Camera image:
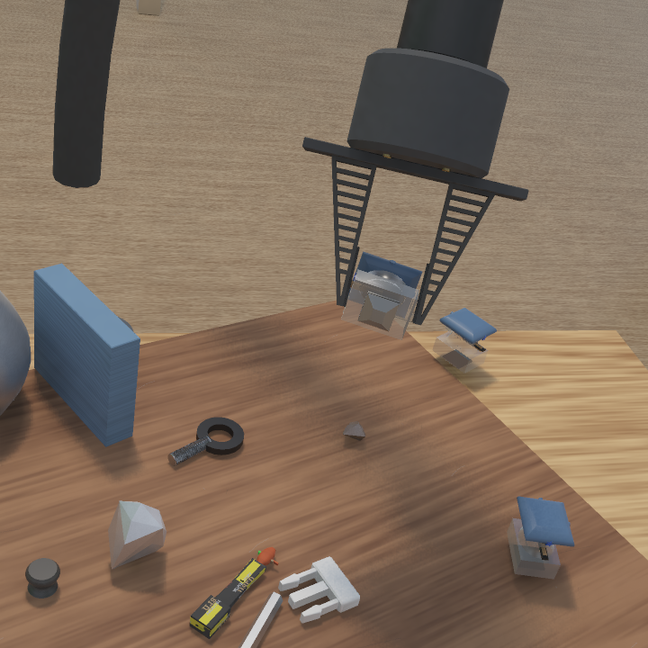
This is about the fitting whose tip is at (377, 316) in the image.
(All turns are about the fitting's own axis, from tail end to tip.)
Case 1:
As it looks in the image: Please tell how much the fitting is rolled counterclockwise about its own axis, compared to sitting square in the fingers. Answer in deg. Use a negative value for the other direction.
-6
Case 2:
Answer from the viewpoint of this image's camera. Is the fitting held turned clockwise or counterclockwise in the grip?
clockwise
